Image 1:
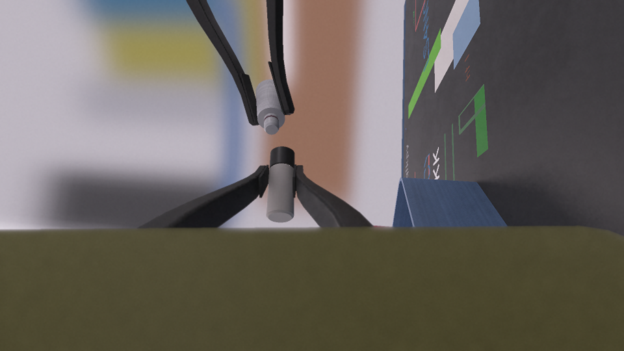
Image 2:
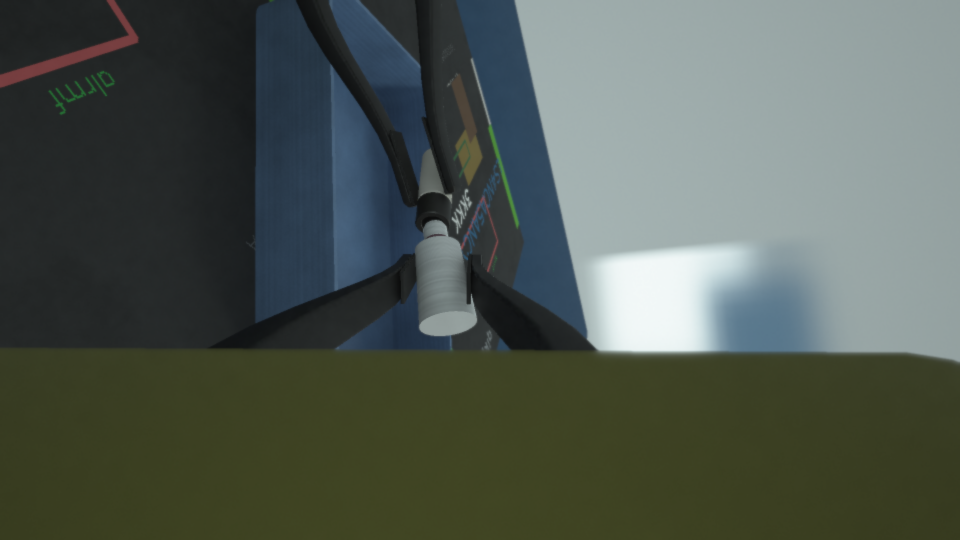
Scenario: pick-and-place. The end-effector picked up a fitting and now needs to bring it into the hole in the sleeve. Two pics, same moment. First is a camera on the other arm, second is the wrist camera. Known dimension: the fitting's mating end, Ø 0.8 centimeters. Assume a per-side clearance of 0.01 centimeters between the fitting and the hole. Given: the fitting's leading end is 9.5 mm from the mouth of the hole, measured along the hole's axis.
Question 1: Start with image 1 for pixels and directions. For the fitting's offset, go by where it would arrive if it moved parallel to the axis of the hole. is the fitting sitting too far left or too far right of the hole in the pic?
too far left
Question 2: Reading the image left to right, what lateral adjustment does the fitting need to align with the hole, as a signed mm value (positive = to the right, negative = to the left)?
+6 mm
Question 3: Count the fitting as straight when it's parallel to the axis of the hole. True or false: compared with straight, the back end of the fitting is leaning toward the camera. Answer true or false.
false
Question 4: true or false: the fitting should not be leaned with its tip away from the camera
false
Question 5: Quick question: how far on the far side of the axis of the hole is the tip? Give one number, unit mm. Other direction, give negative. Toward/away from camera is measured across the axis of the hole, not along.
-7
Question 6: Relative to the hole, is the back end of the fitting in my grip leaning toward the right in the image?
No
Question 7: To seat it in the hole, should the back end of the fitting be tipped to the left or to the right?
right
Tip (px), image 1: (271, 129)
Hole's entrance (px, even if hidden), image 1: (282, 153)
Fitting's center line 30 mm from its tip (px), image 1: (270, 98)
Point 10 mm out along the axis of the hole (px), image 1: (283, 138)
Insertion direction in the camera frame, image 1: [0.01, 0.84, -0.54]
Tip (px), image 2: (434, 225)
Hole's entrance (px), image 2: (432, 224)
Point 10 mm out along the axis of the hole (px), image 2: (431, 245)
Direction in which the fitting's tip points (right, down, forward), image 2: [-0.16, -0.86, 0.49]
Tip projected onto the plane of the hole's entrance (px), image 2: (435, 206)
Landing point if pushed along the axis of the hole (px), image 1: (270, 144)
